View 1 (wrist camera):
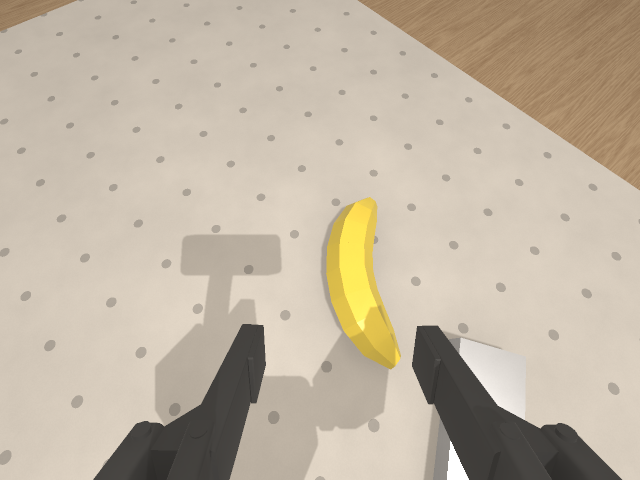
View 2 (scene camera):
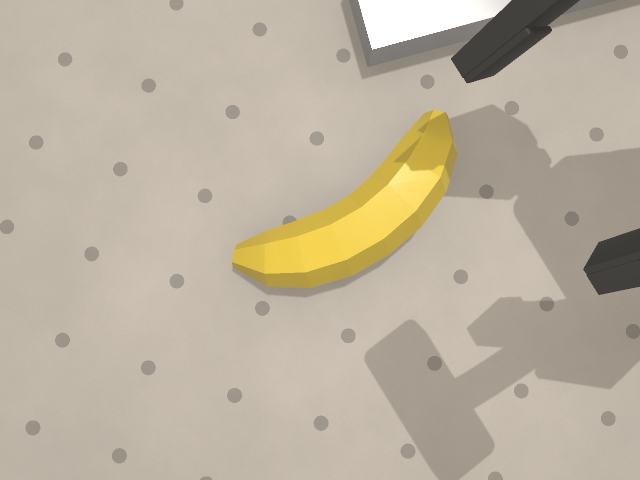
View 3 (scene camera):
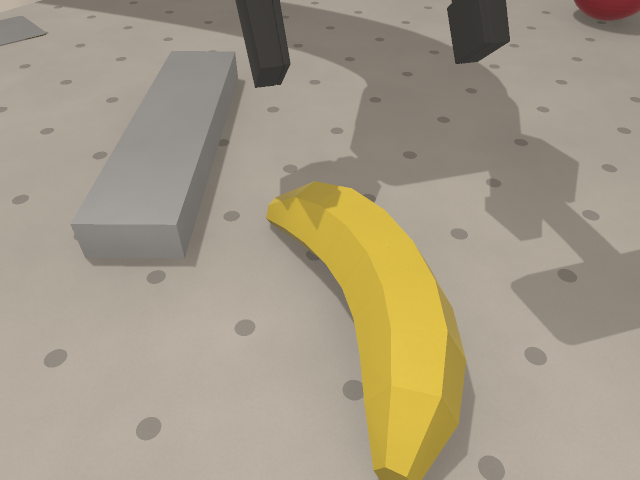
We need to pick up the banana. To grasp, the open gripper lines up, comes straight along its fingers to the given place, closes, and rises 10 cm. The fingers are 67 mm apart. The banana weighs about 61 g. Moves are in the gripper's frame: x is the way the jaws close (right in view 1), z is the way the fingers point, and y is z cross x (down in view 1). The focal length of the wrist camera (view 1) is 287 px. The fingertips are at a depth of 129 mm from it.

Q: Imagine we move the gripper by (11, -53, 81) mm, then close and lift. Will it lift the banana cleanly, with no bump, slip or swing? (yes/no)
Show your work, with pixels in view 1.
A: Open fingertips: (299, 196) and (400, 197)
Their height above the table: 39 mm
Way in: clear.
Between the pads: nothing. They close 7 mm to the side of it.
Answer: no

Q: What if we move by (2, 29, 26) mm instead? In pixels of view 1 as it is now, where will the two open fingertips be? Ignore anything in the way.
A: (279, 358) and (397, 358)
